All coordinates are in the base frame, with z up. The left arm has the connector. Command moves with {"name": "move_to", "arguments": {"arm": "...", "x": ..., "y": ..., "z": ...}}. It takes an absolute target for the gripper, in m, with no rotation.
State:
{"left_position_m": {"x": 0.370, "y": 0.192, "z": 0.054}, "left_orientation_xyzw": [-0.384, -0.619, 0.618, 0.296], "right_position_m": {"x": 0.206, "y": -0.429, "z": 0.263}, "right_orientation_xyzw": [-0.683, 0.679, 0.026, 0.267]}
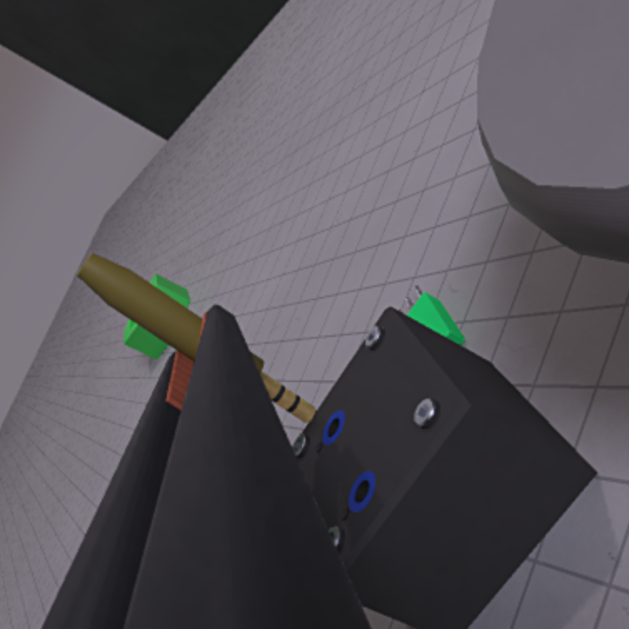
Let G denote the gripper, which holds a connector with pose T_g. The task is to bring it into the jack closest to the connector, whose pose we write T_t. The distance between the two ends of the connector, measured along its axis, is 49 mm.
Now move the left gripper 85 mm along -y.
{"name": "move_to", "arguments": {"arm": "left", "x": 0.370, "y": 0.107, "z": 0.054}}

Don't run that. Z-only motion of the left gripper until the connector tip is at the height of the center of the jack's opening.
{"name": "move_to", "arguments": {"arm": "left", "x": 0.370, "y": 0.192, "z": 0.051}}
